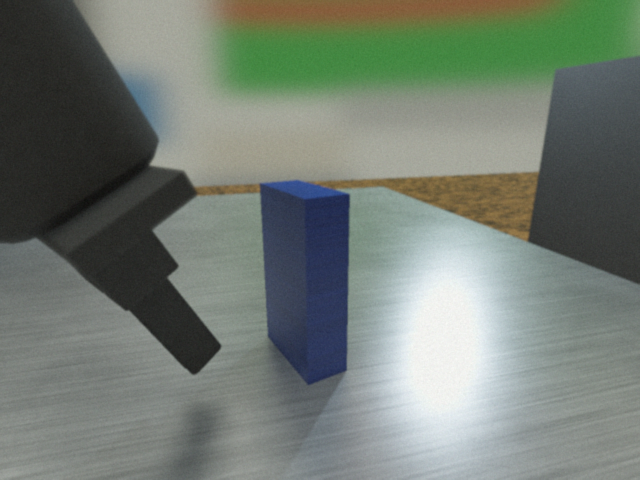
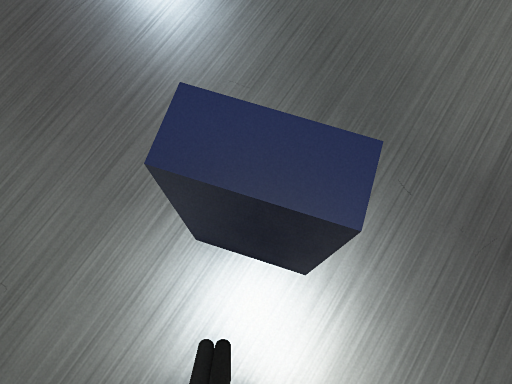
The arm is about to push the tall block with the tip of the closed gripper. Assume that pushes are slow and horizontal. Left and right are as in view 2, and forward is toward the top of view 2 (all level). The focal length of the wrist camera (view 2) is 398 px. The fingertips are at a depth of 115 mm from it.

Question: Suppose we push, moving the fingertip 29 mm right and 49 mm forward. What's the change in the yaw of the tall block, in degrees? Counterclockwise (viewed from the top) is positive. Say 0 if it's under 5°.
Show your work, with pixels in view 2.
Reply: The push goes from (214, 360) to (307, 200).
In view 2, it goes mostly up.
The center of mass is at (260, 205). Projected to the push's height, it's at (258, 225).
The push's line passes right of the center of mass.
Pushing up, right of the center of mass, turns it counterclockwise.
Answer: 58
